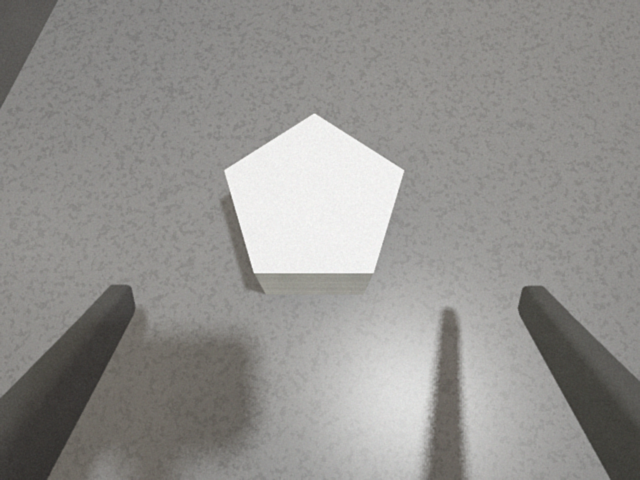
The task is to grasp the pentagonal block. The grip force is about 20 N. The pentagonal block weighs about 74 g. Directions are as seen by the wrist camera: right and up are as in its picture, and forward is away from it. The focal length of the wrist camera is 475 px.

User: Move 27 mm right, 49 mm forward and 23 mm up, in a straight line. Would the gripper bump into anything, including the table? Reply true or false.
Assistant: true
